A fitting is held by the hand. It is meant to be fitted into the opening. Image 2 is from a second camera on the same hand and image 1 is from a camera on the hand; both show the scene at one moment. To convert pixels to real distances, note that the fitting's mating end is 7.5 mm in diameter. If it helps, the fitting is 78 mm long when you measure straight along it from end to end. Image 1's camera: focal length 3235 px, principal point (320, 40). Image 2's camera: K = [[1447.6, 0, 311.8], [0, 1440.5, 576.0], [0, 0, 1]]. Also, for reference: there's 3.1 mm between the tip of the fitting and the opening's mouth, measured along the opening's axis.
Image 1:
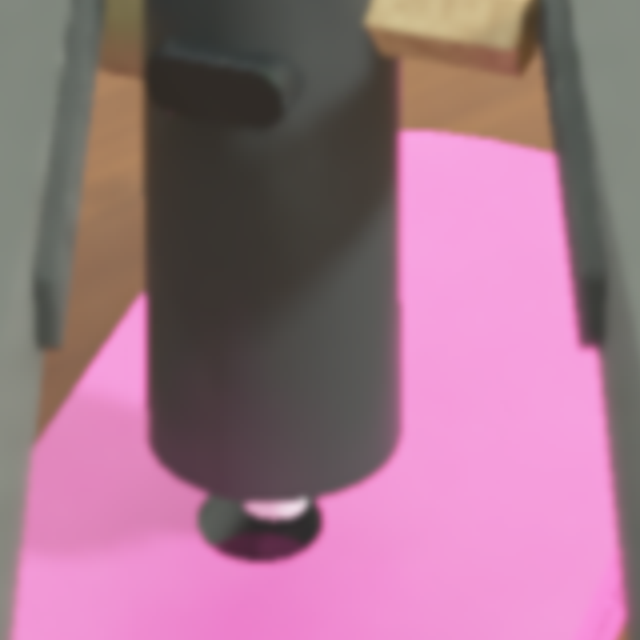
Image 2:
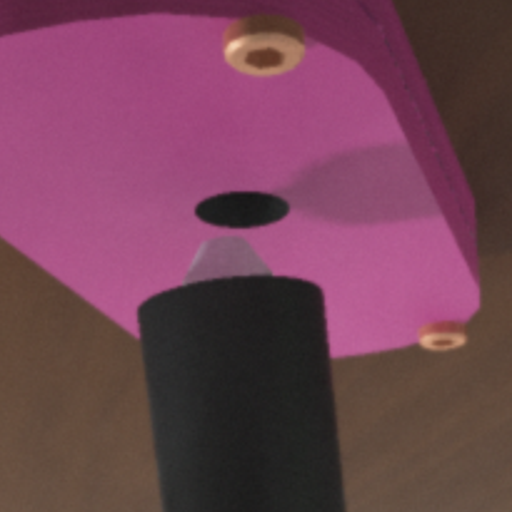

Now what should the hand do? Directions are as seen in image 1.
Swing the fitting's back end 5 deg nearer to the camera, pivoting on its leading end. Shift the fitting 0.9 mm to the left and 1.5 mm further from the camera. Then guide it straight in.
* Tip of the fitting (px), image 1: (275, 498)
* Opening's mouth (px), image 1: (260, 520)
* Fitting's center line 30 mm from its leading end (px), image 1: (271, 53)
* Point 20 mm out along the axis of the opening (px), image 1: (264, 254)
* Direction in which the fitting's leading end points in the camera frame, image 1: [0.00, 0.88, 0.47]
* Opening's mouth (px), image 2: (242, 210)
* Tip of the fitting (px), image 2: (223, 243)
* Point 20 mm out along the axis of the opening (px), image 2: (252, 447)
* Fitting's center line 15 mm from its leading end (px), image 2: (244, 424)
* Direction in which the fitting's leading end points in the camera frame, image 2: [-0.12, -0.99, 0.08]
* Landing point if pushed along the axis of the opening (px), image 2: (222, 207)
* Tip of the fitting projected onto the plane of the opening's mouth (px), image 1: (274, 537)

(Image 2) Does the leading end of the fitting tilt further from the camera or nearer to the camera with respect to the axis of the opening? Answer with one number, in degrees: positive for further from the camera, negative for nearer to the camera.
-3

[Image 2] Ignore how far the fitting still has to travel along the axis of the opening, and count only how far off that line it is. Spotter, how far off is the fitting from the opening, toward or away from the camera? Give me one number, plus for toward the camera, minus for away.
+0.7 mm

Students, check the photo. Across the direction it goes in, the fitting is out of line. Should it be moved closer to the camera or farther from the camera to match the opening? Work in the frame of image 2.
Farther
